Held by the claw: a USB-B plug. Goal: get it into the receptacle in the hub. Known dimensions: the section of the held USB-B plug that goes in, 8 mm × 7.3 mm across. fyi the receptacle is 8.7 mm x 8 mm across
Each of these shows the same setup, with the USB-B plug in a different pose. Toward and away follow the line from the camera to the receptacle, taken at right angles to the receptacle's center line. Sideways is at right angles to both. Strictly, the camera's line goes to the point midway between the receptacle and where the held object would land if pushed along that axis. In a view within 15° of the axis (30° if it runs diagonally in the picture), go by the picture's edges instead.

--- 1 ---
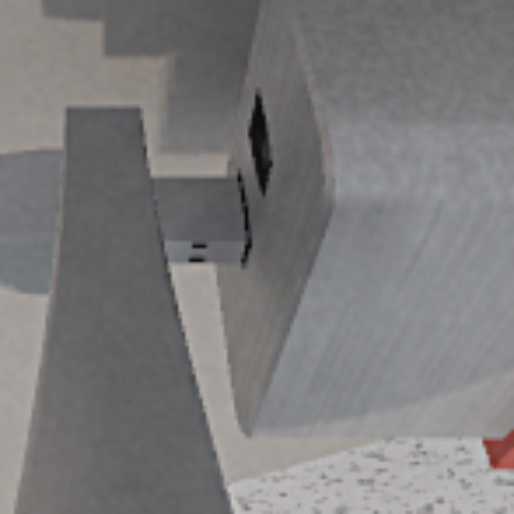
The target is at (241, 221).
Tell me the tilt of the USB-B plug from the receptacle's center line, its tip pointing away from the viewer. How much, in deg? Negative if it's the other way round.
0
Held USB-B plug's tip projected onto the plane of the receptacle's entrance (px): (241, 221)
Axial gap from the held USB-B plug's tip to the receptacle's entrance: 0.2 mm

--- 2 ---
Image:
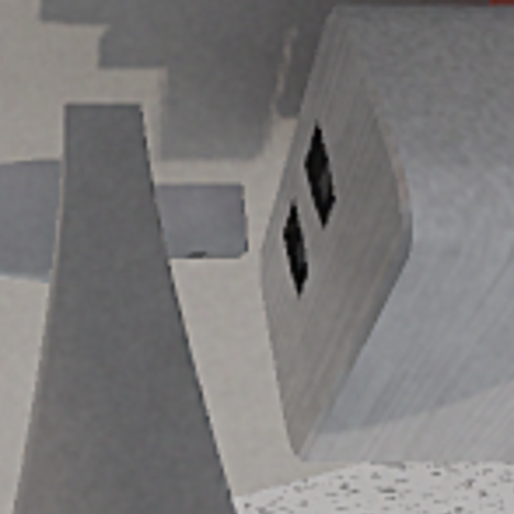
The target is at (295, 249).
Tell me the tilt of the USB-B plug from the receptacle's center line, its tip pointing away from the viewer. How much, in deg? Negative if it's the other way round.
0
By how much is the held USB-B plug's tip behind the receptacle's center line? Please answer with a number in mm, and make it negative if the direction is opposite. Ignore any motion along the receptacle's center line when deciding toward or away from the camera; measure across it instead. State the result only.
-4.0
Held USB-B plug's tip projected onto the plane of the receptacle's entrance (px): (300, 221)
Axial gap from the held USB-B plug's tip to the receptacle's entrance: 7.4 mm

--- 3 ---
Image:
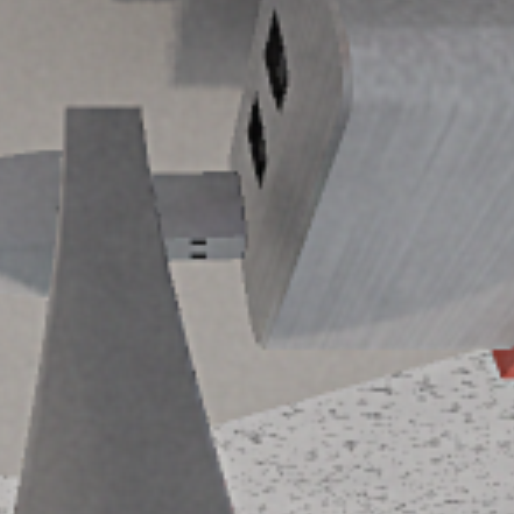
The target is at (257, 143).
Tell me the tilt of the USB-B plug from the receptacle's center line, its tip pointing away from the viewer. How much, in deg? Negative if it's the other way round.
-3
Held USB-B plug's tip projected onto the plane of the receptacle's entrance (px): (263, 217)
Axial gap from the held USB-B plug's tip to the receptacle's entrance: 2.7 mm

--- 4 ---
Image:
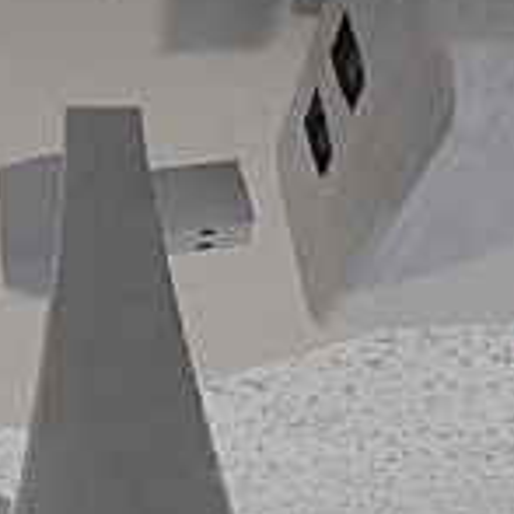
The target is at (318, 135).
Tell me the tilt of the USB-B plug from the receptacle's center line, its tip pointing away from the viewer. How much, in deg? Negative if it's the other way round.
2
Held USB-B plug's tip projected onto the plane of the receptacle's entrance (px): (326, 200)
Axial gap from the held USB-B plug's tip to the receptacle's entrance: 10.6 mm

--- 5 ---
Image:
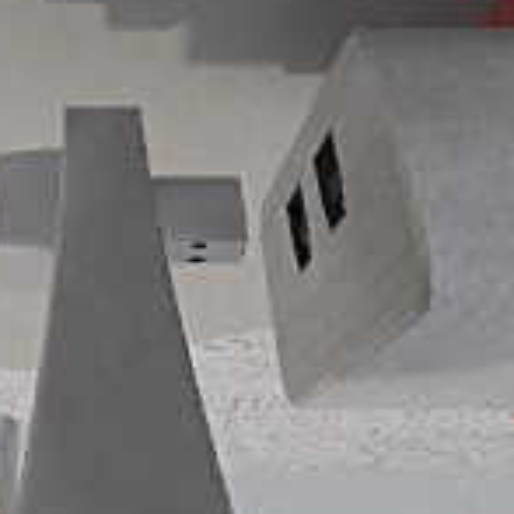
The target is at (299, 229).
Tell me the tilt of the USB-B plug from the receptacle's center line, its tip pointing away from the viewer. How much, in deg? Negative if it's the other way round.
0
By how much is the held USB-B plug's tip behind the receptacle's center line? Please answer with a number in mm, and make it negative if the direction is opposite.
-4.2
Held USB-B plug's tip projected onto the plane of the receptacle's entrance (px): (306, 221)
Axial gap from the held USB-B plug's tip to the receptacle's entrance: 8.2 mm

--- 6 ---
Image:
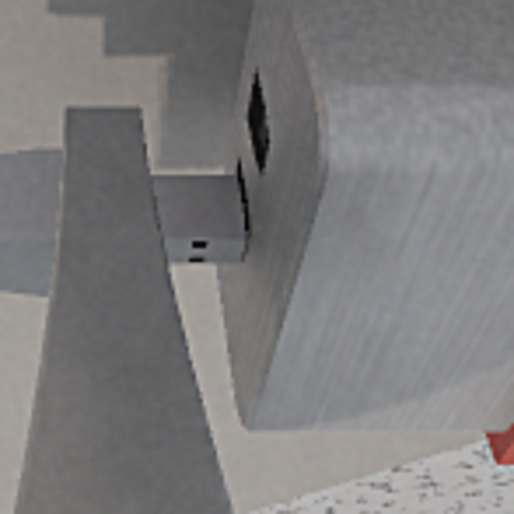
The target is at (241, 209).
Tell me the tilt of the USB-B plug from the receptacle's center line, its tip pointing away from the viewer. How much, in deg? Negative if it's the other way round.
0
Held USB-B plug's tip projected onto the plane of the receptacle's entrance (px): (241, 221)
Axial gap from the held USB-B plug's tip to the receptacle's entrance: 0.1 mm

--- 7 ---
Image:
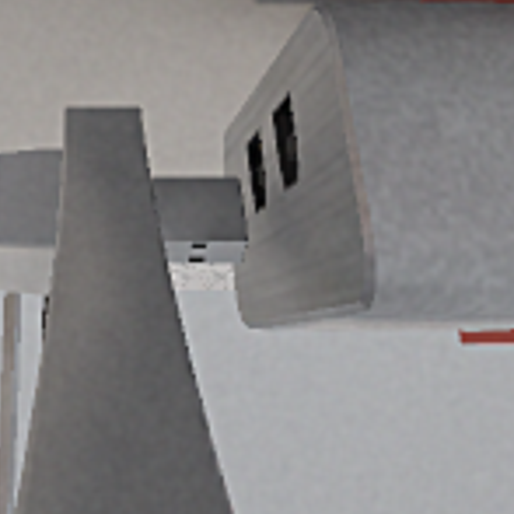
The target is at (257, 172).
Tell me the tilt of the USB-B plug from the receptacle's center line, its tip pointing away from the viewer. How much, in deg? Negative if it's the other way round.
0
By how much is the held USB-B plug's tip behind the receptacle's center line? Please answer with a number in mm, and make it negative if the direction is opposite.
-0.1
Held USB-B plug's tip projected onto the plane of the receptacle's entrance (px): (261, 222)
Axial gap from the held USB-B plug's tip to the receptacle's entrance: 2.6 mm

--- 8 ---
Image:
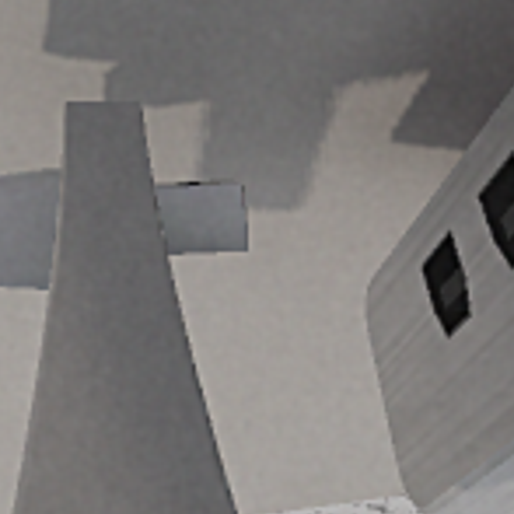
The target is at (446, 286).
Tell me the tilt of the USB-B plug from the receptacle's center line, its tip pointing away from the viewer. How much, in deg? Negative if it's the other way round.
-8
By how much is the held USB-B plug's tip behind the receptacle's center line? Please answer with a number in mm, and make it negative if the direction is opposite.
4.1
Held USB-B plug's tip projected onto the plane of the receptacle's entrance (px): (425, 235)
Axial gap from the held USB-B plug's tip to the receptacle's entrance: 23.2 mm
